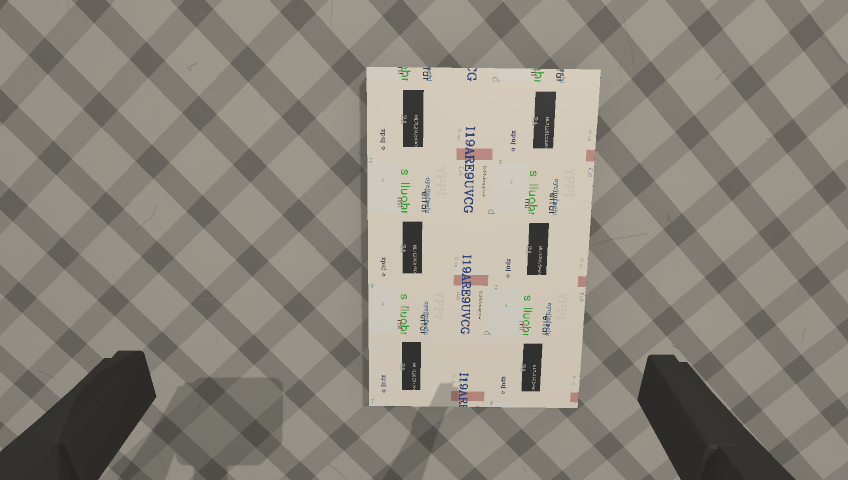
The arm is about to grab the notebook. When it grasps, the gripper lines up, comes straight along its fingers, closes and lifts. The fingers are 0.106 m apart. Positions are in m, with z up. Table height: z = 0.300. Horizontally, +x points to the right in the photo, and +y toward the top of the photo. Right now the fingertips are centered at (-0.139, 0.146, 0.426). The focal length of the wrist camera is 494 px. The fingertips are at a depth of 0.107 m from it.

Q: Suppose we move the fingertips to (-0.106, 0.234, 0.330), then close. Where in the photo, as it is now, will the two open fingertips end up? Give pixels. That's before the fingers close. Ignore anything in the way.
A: (354, 42) and (636, 44)

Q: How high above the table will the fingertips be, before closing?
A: 0.030 m

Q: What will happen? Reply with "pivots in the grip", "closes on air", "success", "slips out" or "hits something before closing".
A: closes on air

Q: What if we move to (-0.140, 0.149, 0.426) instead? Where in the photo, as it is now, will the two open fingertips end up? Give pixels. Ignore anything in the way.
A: (145, 359) and (638, 363)

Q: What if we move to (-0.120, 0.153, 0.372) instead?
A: (300, 281) and (631, 283)
